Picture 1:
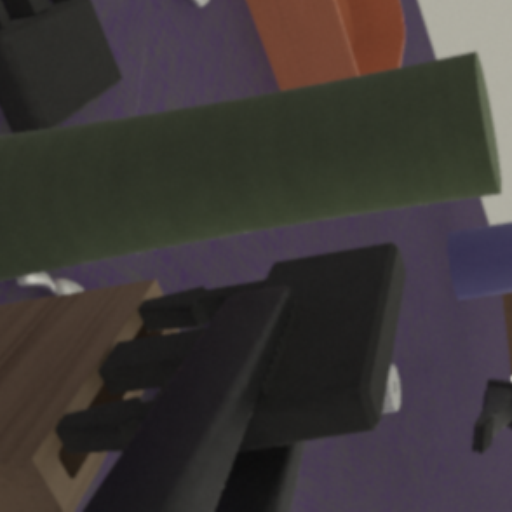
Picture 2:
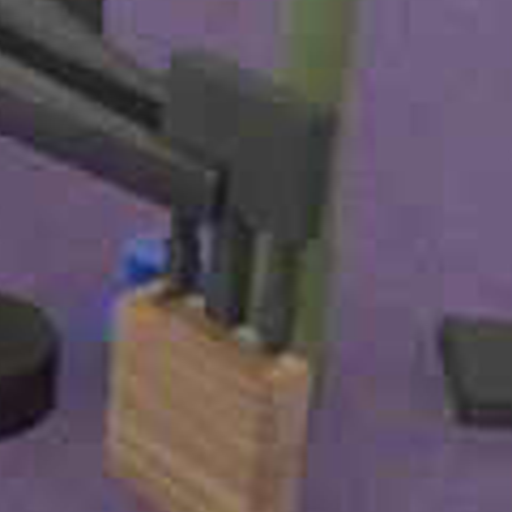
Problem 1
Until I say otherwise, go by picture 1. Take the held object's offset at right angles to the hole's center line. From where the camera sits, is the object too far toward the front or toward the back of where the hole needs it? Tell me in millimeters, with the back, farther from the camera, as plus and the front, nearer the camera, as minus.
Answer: -2.3 mm
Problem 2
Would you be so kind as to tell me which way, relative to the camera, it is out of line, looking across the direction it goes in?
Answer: Toward the camera
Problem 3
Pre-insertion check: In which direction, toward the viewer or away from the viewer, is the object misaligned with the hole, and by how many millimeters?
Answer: Toward the viewer, 2.3 mm
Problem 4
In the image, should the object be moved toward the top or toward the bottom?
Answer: Bottom
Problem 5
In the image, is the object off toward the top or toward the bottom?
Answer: Top
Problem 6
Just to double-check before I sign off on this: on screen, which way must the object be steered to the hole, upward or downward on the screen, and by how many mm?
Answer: Downward, 2.3 mm
